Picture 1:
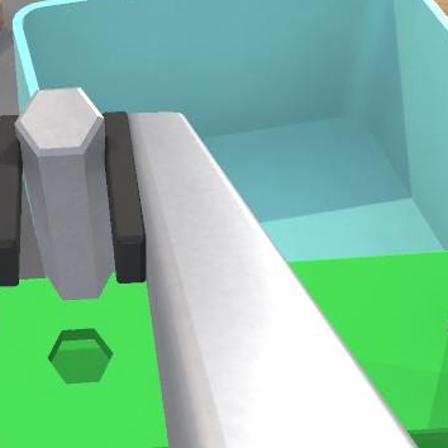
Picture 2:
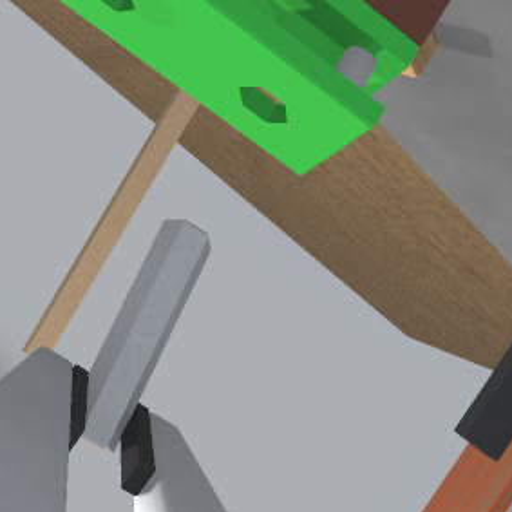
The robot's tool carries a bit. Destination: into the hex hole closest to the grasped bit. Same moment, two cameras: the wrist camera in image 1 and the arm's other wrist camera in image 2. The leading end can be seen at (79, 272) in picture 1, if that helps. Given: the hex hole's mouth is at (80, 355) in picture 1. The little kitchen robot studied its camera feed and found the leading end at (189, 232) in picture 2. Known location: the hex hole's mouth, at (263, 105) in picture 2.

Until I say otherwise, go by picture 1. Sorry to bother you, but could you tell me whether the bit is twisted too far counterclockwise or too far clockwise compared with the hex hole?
Clockwise

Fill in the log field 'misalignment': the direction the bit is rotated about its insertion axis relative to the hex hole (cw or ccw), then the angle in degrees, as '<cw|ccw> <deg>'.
cw 3

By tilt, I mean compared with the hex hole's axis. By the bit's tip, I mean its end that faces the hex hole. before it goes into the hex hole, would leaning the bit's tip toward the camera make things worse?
no

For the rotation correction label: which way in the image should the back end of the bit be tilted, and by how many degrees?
Right, 3°

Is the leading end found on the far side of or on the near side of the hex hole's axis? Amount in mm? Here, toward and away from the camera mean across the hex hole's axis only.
far side, 0.2 mm
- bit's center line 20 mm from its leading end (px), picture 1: (69, 196)
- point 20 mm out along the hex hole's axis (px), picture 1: (79, 284)
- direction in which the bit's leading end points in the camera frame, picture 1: [0.09, 0.57, 0.82]
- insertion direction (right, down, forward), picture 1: [0.05, 0.65, 0.76]
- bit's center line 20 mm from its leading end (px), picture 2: (132, 348)
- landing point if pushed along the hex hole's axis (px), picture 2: (262, 105)
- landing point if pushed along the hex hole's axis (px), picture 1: (80, 354)
